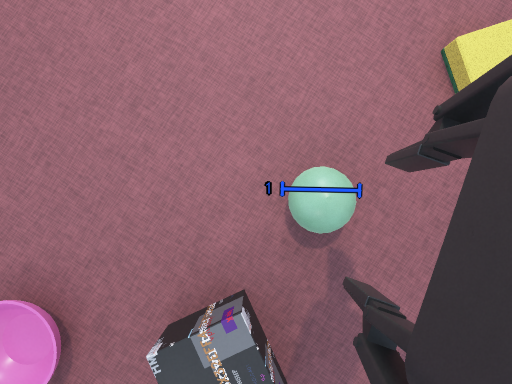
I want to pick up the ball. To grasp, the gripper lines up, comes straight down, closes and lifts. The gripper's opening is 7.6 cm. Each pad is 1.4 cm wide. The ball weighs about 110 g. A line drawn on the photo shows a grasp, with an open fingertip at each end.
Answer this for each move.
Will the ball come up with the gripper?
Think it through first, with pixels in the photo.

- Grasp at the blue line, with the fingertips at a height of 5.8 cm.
Open fingertips: [282, 188] and [359, 190]
Way in: clear.
The fingers overlap it by 1.2 cm from their tips.
They meet a corner or a slope.
That's too steep for friction to hold.
Answer: No
